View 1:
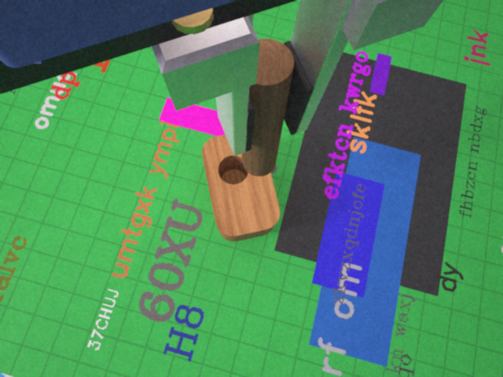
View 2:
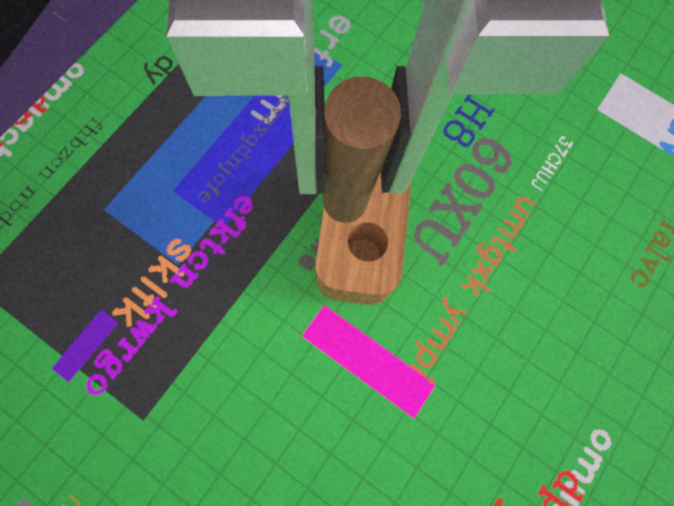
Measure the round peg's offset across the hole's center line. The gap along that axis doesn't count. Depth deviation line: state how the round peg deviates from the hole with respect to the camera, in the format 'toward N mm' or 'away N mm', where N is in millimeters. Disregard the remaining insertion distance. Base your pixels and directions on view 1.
toward 2 mm
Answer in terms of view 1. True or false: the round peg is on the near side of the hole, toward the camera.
True
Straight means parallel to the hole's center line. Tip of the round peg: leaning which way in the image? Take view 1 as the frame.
Right
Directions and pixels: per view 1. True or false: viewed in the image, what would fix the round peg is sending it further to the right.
False
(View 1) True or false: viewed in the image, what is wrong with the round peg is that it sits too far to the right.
True
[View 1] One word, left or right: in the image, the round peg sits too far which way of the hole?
right
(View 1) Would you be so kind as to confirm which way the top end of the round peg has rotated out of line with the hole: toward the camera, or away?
Away
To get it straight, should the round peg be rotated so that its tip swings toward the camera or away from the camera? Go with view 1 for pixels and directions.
Away from the camera
